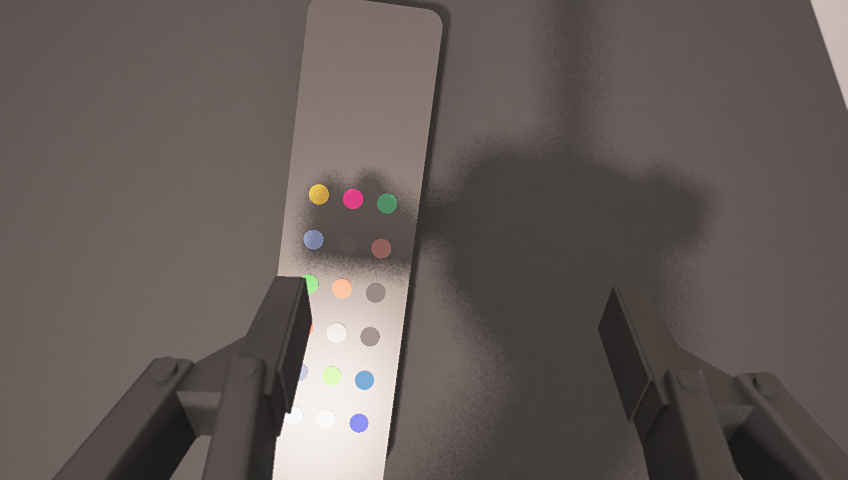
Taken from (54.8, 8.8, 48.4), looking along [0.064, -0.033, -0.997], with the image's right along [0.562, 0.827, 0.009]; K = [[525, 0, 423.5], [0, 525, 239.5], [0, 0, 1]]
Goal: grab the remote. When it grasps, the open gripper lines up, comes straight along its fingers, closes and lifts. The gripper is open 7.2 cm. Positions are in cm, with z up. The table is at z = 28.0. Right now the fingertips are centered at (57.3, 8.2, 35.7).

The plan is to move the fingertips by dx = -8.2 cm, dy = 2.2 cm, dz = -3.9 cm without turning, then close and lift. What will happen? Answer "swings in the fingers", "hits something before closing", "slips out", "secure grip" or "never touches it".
never touches it
